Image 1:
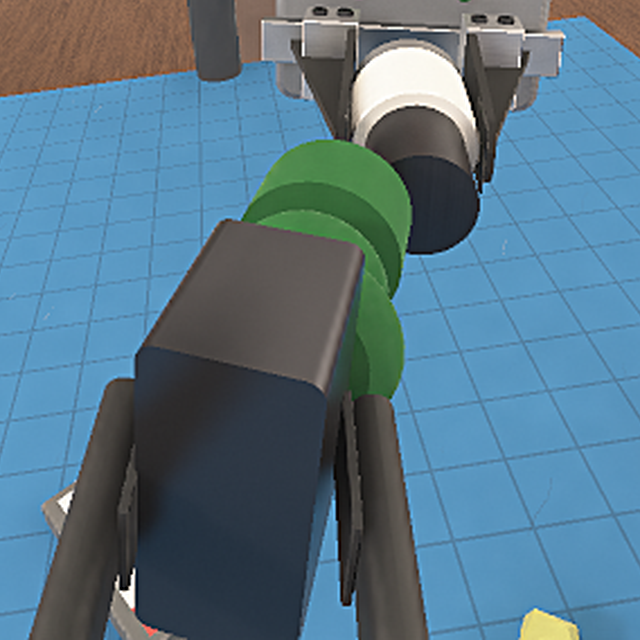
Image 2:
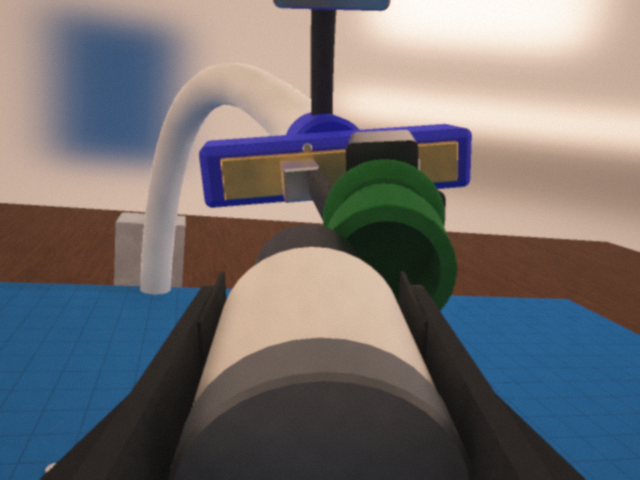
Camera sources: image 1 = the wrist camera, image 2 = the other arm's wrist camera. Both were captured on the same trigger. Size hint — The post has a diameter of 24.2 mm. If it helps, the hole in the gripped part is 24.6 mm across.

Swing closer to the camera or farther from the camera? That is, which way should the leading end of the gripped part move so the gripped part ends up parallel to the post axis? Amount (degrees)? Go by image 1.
Closer, 1.3 degrees
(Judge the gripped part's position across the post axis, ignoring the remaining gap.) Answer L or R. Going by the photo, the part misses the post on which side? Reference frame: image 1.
L
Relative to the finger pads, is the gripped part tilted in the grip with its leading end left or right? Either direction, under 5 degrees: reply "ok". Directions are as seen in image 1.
Right
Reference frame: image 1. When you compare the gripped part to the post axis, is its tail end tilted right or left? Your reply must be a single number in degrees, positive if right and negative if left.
-8.1
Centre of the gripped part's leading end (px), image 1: (335, 208)
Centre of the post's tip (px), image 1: (421, 206)
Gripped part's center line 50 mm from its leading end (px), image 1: (277, 363)
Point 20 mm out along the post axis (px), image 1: (428, 259)
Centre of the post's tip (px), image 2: (307, 275)
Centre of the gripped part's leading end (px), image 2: (386, 272)
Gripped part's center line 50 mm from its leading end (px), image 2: (382, 215)
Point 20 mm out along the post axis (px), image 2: (306, 247)
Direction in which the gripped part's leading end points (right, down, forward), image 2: [-0.11, 0.31, -0.94]
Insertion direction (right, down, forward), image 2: [0.03, 0.30, -0.95]
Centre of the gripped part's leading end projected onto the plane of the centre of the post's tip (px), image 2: (388, 276)
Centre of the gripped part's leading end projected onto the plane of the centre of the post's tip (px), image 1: (335, 202)
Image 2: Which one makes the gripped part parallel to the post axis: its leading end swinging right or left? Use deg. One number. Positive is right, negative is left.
8.1
